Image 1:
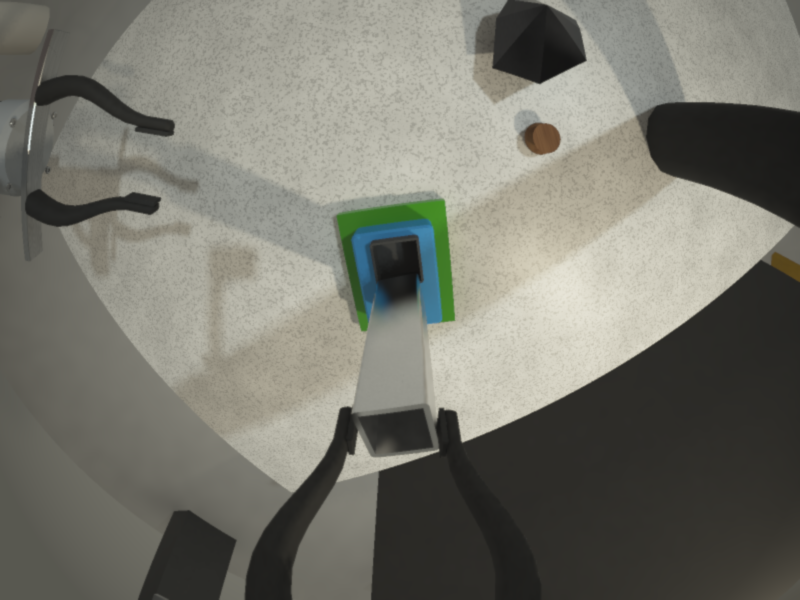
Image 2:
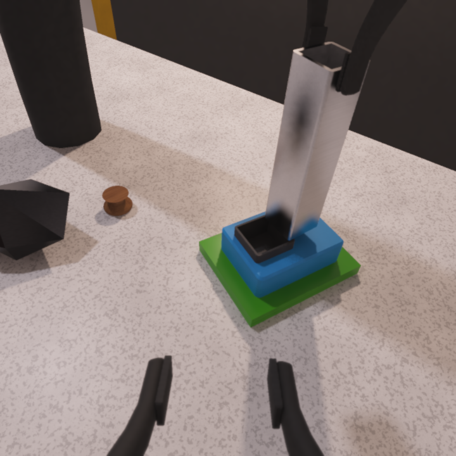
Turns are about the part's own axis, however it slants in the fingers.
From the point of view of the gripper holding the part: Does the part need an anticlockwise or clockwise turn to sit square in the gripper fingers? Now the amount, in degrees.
14° clockwise

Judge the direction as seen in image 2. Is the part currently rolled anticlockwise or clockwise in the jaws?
Anticlockwise

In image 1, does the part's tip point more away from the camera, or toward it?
Away

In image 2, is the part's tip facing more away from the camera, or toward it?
Away

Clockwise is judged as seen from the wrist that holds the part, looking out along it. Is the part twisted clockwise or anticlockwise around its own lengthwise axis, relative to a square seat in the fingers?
Anticlockwise
